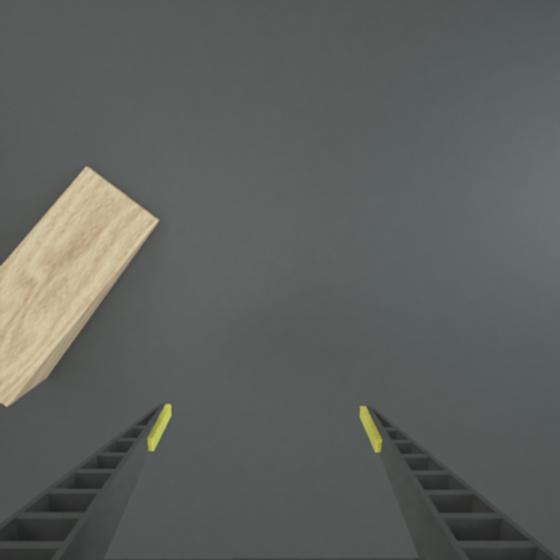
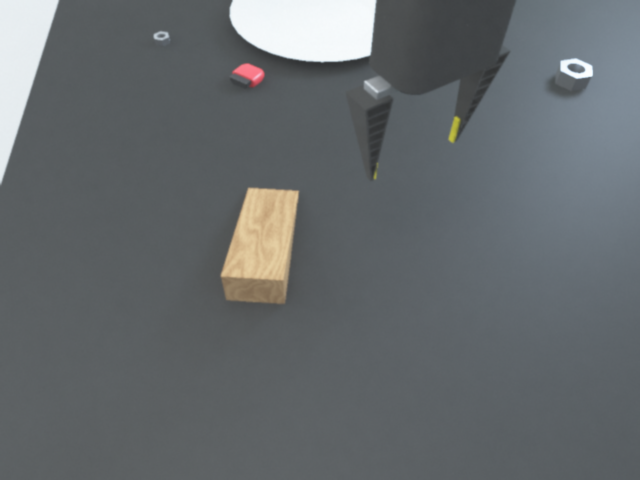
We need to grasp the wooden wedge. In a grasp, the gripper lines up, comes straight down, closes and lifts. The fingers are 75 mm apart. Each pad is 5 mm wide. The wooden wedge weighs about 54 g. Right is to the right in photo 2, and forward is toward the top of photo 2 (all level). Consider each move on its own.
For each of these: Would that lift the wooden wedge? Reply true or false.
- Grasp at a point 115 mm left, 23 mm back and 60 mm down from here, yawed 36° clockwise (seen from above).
true
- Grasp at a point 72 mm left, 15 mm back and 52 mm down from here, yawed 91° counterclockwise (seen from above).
false
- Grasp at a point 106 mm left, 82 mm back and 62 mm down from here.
false
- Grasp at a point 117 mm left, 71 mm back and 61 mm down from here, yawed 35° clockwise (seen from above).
true
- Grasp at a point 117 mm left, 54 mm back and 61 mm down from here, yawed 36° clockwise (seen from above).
true
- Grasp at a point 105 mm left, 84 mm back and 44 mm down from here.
false
